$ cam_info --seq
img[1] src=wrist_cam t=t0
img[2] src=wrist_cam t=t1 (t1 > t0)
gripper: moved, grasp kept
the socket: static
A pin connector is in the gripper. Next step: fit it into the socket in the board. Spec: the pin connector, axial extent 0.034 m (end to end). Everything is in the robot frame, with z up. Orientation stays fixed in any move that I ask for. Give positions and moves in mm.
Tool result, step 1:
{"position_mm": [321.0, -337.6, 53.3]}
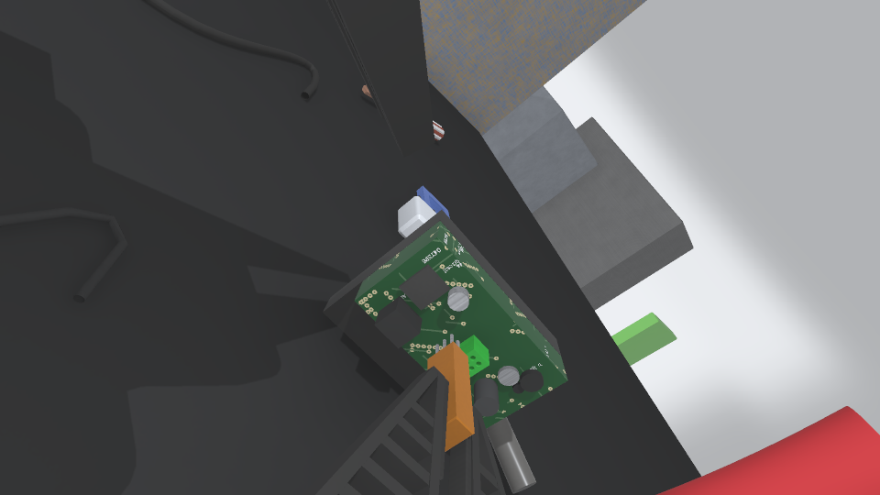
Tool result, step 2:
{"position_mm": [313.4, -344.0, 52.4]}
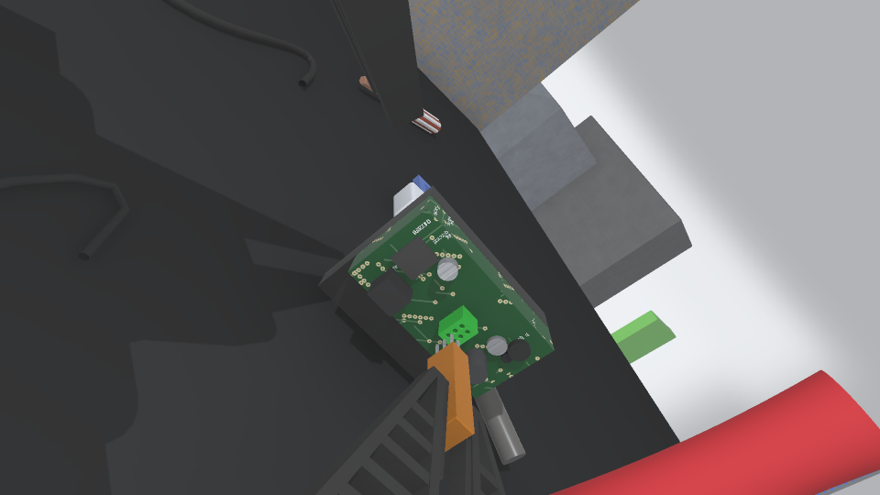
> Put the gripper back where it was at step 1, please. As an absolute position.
[321.0, -337.6, 53.3]

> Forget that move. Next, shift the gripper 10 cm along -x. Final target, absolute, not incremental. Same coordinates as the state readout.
[213.4, -344.0, 52.4]
